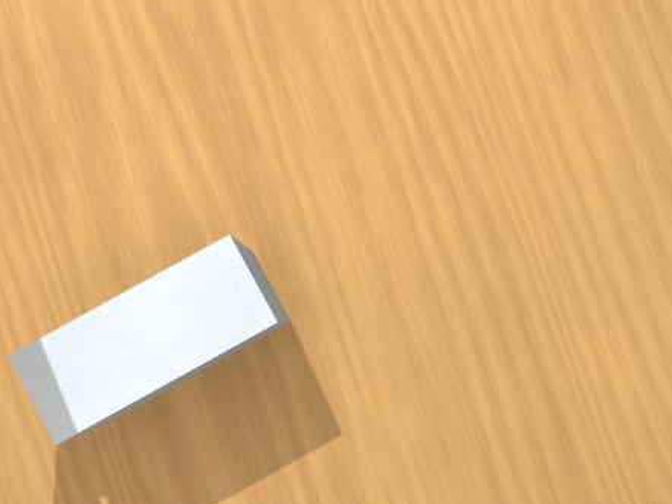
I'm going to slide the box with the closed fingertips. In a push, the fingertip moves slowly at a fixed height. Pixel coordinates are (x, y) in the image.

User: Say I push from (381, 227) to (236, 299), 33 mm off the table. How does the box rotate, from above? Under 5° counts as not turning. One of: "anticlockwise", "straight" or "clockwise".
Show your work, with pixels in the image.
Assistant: In the image, it goes mostly left.
The center of mass is at (166, 336). Projected to the push's height, it's at (156, 337).
The push's line passes through the center of mass.
Pushing left, through the center of mass, slides it with almost no turn.
Answer: straight
